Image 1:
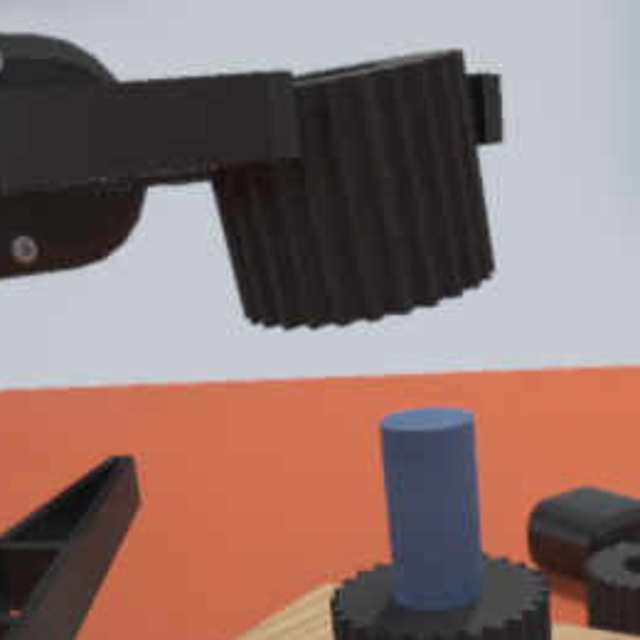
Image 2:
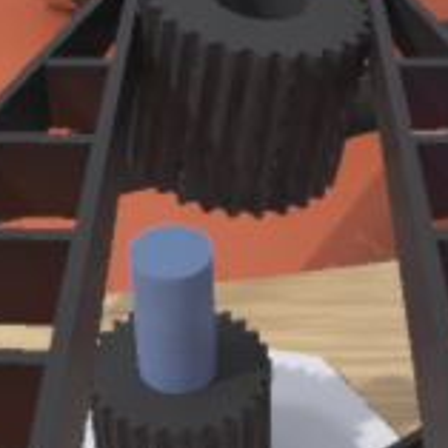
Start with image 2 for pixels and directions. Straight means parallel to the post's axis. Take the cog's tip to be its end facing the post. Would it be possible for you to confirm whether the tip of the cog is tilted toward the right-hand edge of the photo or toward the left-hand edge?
It is tilted toward the left-hand edge.
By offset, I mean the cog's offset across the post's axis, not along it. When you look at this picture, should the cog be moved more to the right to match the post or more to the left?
left
